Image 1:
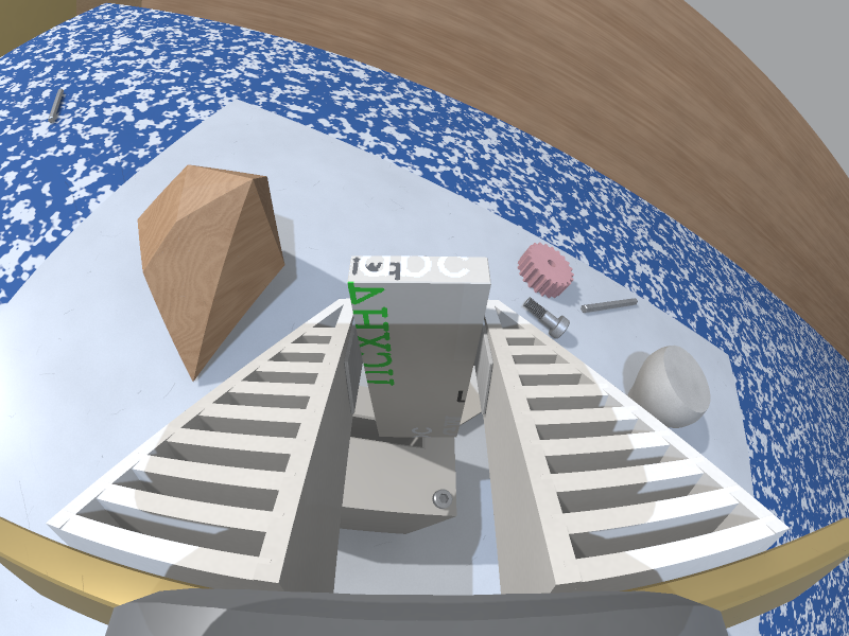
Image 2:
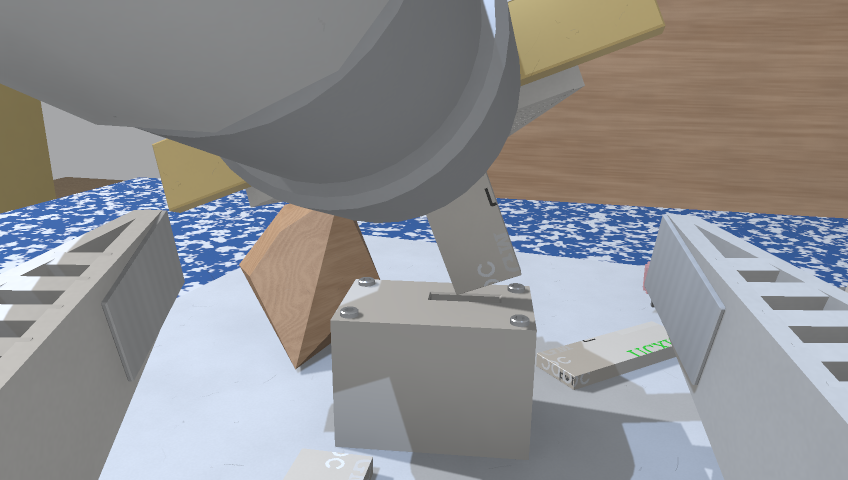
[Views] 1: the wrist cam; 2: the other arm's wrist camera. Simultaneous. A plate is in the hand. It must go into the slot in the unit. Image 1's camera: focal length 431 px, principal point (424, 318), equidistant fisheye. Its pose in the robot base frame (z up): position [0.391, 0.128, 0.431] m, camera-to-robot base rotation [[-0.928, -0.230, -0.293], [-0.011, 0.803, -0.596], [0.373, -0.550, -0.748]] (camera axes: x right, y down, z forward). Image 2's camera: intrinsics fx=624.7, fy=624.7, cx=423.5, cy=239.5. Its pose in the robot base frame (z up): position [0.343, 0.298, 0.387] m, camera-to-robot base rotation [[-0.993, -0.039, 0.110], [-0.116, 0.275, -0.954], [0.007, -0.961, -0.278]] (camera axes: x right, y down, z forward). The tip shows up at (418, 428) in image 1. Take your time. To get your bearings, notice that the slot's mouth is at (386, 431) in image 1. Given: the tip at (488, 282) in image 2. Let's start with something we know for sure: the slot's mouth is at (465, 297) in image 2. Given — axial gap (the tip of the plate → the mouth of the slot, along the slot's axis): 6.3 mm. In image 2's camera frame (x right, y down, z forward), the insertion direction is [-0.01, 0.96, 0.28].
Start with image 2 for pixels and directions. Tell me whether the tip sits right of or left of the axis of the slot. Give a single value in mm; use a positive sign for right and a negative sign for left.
8.8
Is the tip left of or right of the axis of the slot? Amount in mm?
8.8 mm right
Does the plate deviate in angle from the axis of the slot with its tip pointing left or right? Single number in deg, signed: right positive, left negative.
21
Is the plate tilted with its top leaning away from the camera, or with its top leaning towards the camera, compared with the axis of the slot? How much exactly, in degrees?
0 degrees
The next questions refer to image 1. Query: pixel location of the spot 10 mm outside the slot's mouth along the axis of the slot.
(396, 421)
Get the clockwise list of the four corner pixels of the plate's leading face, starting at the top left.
(380, 418), (456, 419), (456, 437), (379, 436)
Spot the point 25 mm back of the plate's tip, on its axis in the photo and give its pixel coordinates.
(418, 395)
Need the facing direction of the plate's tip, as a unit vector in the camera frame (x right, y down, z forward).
[-0.02, 0.59, 0.81]
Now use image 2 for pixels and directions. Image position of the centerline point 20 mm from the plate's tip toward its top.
(471, 234)
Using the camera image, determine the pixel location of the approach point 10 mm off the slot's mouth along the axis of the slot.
(465, 272)
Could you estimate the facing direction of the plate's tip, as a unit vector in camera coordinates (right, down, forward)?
[0.35, 0.91, 0.23]
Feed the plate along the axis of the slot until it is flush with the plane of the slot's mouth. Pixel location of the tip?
(488, 298)
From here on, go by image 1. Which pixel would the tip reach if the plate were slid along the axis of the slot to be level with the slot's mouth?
(411, 434)
